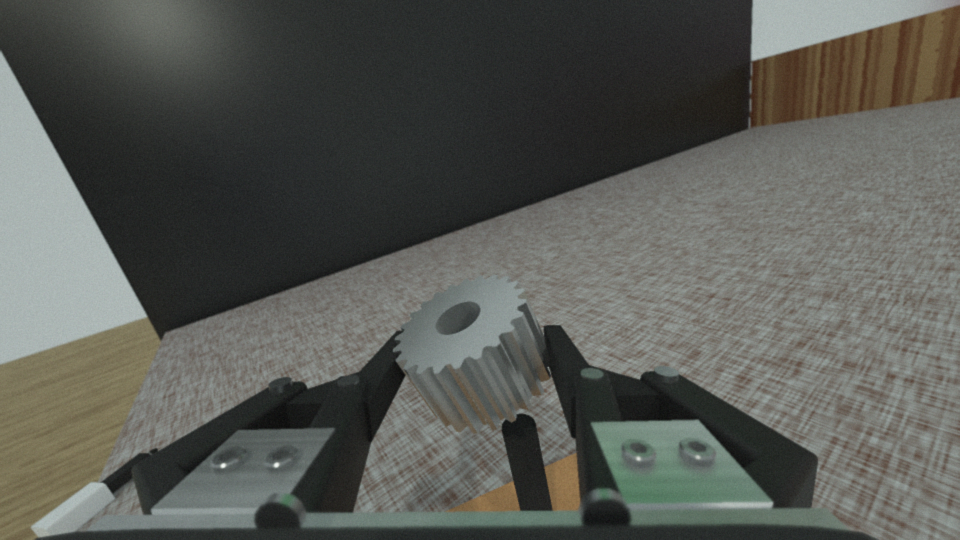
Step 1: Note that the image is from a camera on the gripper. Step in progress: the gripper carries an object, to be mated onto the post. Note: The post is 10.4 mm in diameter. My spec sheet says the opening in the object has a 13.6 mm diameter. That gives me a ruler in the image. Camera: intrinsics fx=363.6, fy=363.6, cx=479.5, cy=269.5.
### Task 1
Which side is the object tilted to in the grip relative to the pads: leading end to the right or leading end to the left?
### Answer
Right
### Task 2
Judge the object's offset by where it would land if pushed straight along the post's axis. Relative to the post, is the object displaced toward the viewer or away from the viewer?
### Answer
Away from the viewer
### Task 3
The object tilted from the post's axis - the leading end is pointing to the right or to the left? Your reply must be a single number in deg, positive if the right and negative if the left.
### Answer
12
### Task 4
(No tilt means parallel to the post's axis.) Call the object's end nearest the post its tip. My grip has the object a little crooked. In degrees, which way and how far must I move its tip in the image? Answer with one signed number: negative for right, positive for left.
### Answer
12°
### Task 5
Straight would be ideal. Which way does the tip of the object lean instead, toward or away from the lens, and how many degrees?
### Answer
Away from the lens, 9°
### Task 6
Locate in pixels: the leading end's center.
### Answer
(489, 374)
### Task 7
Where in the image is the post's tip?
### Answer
(518, 426)
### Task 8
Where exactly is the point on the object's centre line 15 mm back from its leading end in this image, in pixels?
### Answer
(469, 338)
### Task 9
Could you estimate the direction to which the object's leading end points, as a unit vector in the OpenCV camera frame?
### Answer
[0.39, 0.81, 0.45]
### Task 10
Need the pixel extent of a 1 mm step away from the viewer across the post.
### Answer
2.5
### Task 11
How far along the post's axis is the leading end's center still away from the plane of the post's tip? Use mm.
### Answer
15 mm
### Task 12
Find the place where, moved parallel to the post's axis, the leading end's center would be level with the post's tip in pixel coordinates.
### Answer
(498, 412)
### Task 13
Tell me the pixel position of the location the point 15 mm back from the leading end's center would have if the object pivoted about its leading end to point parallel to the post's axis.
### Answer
(479, 331)
